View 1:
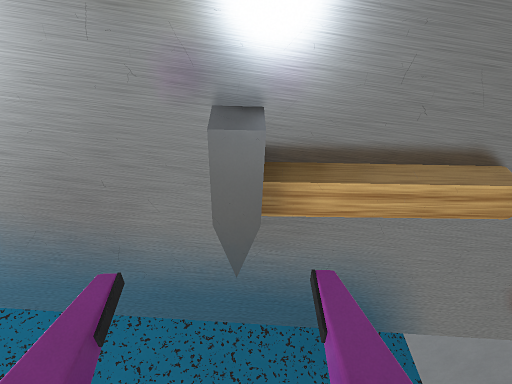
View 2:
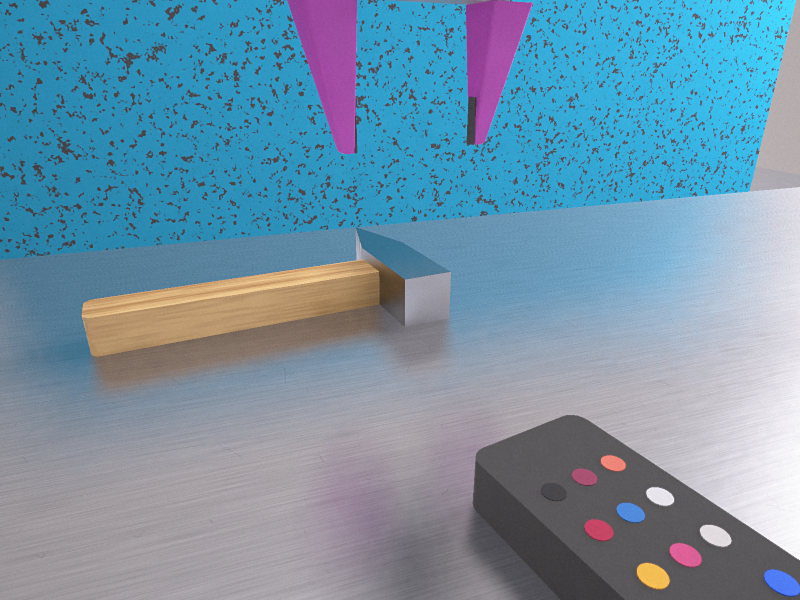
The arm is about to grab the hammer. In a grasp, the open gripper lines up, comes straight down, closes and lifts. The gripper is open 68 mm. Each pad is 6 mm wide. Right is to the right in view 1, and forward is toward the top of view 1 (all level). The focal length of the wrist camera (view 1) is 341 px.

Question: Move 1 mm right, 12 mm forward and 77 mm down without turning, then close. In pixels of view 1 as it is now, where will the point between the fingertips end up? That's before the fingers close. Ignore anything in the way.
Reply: [227, 143]

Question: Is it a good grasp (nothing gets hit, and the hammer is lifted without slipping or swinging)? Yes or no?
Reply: Yes

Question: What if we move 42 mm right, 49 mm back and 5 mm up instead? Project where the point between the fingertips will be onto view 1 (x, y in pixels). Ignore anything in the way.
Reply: [318, 355]

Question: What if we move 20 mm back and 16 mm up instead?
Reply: [218, 348]

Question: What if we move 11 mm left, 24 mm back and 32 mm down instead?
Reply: [203, 254]

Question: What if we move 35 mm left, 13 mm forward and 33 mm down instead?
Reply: [137, 193]
